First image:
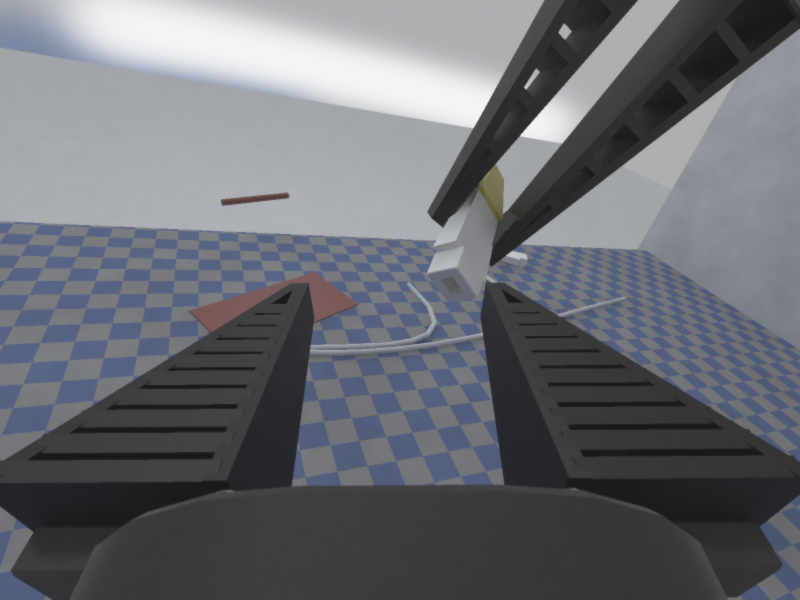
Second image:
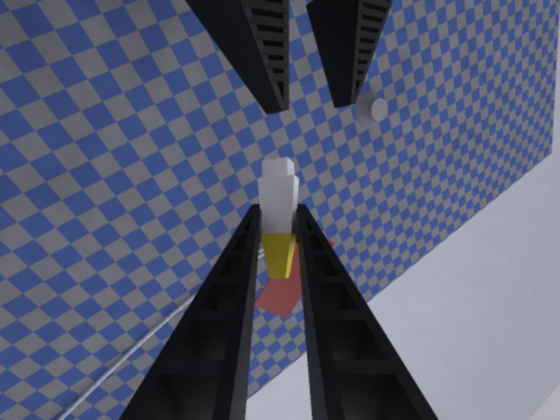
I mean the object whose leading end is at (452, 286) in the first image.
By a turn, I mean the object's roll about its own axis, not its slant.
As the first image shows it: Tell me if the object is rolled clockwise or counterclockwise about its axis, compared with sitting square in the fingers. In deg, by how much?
Clockwise, 20°
